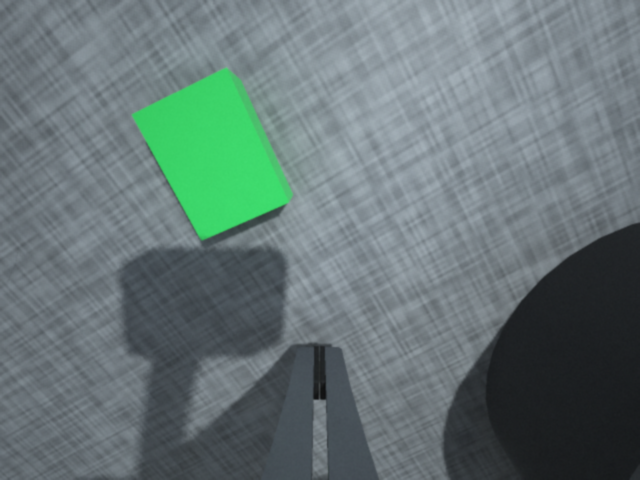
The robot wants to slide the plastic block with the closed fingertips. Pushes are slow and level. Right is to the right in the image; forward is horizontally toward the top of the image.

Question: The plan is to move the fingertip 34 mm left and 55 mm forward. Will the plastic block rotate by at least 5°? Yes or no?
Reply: Yes

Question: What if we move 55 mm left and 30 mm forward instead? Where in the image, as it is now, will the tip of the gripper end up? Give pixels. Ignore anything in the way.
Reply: (129, 264)

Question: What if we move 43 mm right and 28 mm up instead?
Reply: (505, 427)

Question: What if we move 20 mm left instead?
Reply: (256, 353)

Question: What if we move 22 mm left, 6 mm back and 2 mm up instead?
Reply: (250, 374)

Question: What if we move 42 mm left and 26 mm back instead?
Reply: (195, 421)

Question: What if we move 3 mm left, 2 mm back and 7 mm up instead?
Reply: (310, 372)
